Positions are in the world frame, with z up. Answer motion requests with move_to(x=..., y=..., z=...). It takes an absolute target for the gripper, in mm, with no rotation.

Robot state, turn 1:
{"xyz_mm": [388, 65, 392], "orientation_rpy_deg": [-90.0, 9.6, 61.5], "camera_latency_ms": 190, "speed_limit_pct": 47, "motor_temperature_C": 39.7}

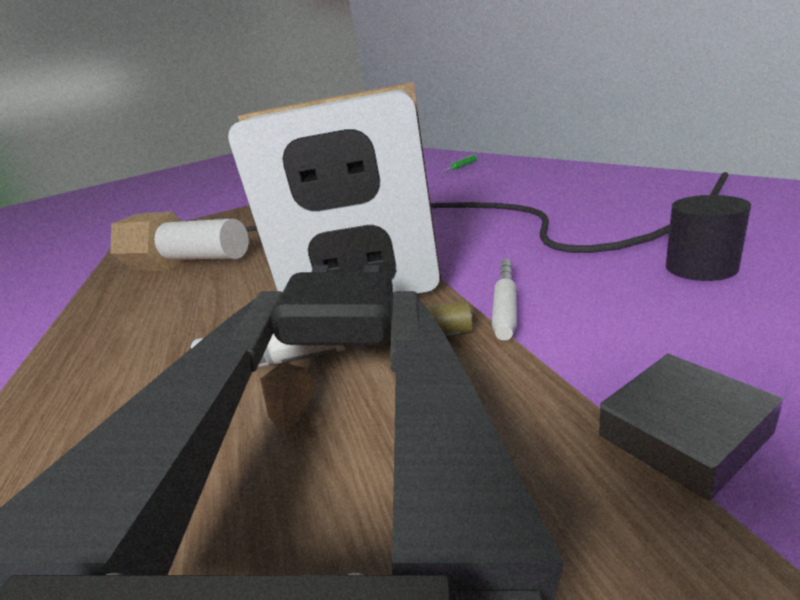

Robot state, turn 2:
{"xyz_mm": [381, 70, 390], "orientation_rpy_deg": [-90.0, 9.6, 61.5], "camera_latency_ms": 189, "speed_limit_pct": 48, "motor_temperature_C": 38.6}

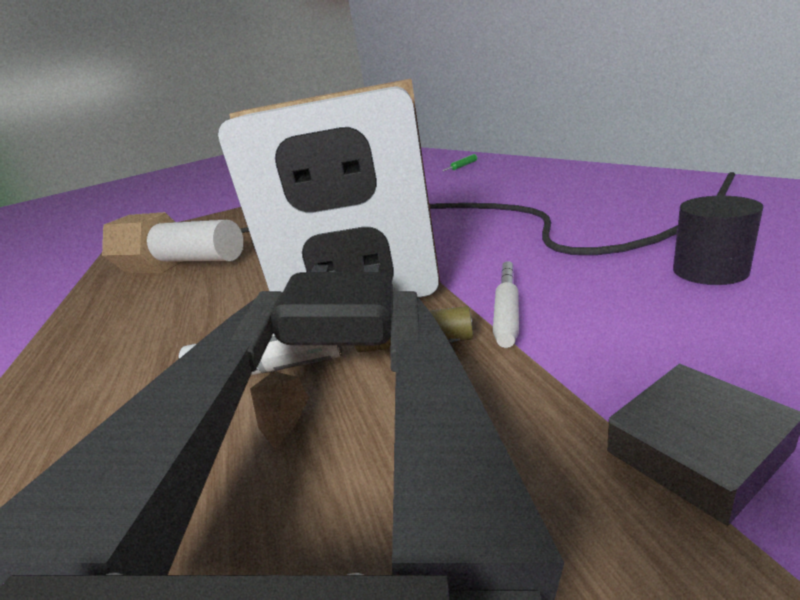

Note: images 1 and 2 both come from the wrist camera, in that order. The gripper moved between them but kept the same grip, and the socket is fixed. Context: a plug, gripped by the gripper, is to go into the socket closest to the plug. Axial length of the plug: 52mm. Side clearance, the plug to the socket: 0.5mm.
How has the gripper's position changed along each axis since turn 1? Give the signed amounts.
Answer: [-7, 5, -2]
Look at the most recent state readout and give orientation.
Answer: [-90.0, 9.6, 61.5]
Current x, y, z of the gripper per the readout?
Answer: [381, 70, 390]
